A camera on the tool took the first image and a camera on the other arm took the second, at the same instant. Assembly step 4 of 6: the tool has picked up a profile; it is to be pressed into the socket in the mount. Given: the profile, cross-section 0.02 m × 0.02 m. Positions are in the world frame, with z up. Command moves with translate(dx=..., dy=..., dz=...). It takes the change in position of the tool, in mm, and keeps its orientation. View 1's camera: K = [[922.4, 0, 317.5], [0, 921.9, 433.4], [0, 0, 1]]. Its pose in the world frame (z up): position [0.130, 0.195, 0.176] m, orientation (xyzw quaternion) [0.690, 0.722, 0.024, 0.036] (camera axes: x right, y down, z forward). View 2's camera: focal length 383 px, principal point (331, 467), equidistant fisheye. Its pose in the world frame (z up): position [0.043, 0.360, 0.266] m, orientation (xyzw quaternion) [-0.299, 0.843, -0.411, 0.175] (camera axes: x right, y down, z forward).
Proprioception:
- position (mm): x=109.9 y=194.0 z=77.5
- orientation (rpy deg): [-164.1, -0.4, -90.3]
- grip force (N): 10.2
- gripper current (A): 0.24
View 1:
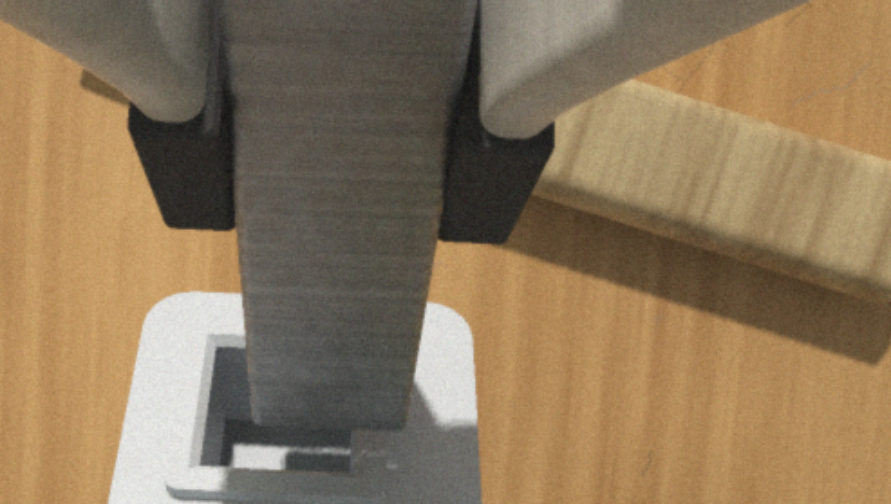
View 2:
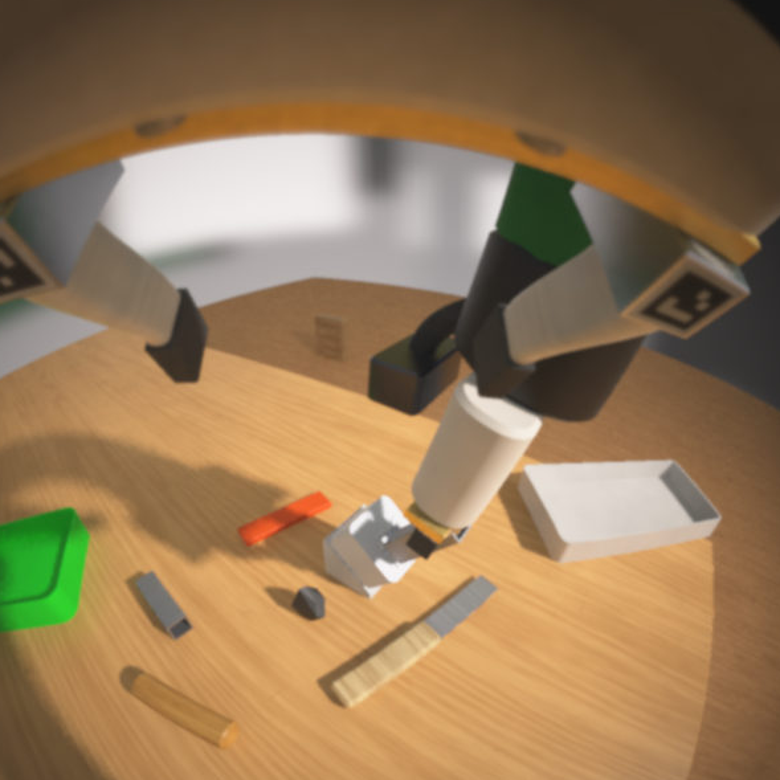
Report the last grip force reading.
10.2 N
